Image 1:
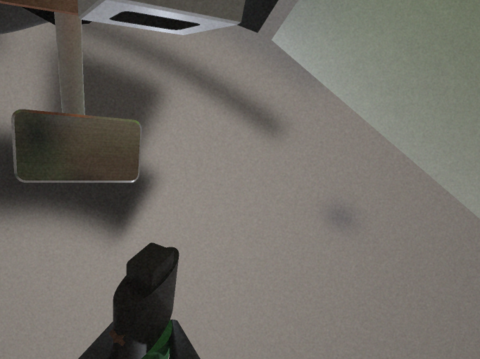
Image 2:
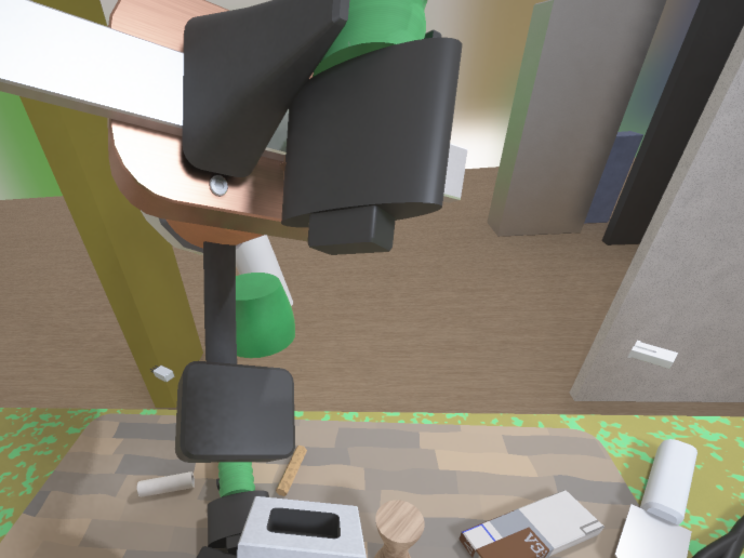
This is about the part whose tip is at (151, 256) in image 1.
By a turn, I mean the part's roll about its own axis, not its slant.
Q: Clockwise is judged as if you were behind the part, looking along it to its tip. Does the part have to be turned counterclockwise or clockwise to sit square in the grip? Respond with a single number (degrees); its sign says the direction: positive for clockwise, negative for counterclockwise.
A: 27
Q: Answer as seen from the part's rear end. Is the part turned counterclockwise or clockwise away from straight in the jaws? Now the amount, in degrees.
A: counterclockwise, 27°
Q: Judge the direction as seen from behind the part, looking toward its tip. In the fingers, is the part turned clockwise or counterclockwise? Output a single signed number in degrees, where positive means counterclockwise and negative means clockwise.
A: 27
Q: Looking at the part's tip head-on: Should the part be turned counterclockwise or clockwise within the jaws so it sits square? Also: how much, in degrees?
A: counterclockwise, 27°
